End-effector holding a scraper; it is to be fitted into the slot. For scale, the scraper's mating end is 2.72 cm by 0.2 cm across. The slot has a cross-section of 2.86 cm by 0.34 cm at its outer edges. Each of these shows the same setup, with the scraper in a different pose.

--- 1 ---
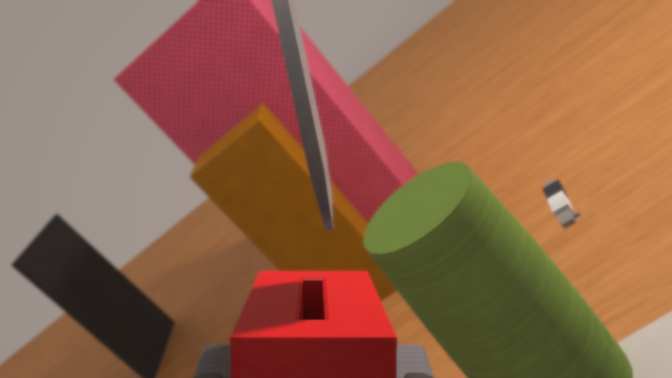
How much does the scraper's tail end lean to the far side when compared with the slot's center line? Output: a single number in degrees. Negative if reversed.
-7
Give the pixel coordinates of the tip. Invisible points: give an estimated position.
[329, 209]

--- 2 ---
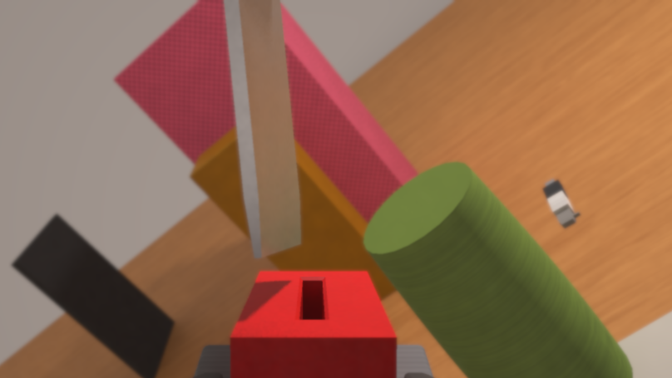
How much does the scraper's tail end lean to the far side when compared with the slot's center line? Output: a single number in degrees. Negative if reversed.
+5
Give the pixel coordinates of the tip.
[280, 250]

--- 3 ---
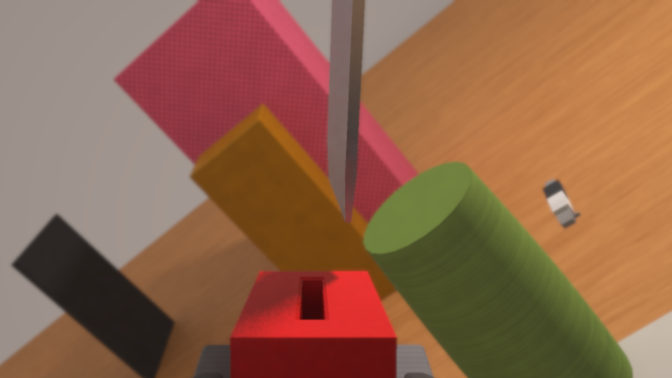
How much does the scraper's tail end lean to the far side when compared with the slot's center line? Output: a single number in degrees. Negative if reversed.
-15
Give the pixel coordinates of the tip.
[338, 198]

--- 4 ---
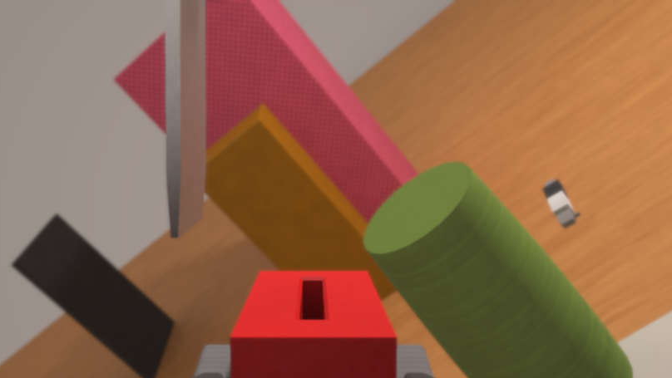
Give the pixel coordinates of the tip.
[188, 227]

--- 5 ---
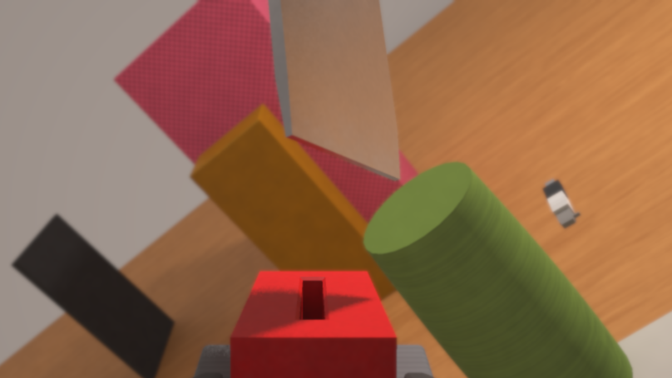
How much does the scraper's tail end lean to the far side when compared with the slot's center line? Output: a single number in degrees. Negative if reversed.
+21
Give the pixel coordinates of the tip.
[349, 160]

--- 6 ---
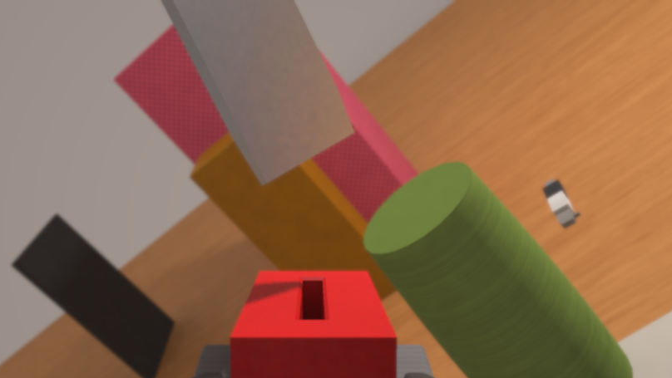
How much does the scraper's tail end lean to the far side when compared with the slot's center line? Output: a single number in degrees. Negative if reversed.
-2
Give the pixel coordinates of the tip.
[312, 156]

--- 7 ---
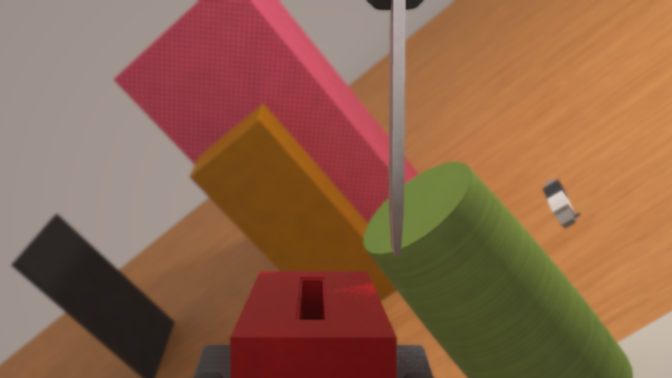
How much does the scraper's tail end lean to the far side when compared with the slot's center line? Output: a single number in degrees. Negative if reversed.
+4
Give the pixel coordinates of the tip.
[395, 250]

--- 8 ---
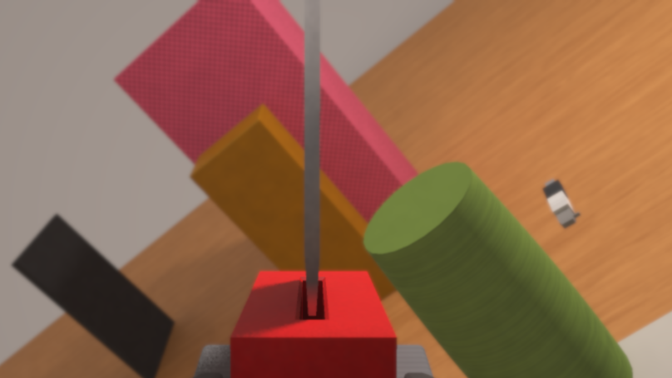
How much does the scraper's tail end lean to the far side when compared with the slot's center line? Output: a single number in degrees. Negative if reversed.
0
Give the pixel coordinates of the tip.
[312, 294]
